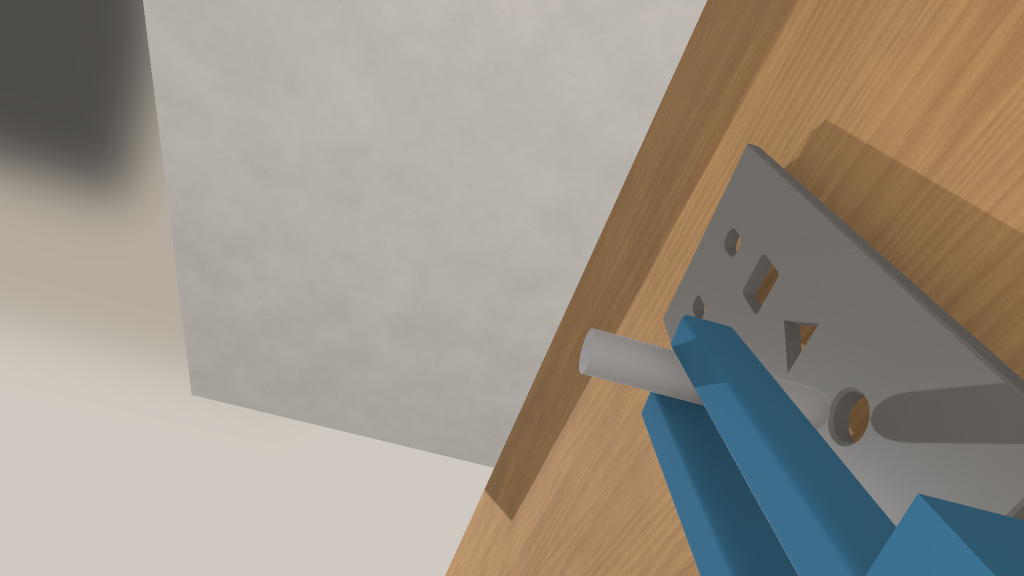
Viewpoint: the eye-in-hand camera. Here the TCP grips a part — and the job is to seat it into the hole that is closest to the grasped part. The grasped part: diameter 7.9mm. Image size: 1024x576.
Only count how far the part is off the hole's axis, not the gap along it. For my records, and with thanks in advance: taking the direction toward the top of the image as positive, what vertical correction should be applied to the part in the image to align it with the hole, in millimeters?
+1 mm
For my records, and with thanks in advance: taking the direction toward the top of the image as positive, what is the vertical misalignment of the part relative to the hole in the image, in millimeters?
-1 mm
